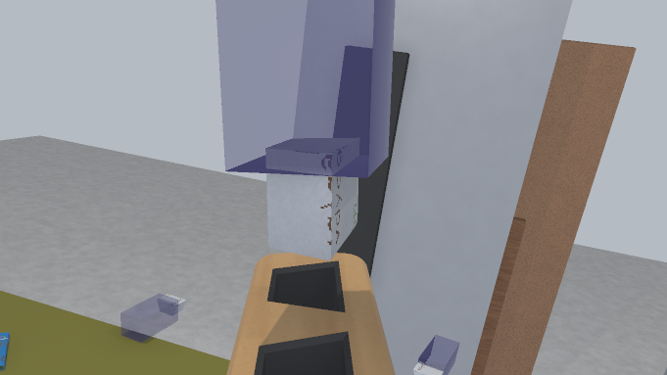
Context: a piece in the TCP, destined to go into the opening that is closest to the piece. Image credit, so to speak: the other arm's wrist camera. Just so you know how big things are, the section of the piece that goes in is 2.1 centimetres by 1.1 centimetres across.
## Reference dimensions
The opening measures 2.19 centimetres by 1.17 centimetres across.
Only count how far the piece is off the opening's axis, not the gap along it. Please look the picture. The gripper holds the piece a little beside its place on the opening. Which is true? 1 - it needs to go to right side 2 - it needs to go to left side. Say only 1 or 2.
2
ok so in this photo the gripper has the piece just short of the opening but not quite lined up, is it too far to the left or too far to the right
too far to the right
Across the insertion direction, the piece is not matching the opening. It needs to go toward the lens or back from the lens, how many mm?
Back from the lens, 7.8 mm.
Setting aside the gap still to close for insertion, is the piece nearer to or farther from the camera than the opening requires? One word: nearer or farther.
nearer
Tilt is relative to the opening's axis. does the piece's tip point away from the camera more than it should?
no
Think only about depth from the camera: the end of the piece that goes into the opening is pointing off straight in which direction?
Toward the camera
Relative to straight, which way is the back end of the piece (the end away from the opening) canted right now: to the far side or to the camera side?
Far side
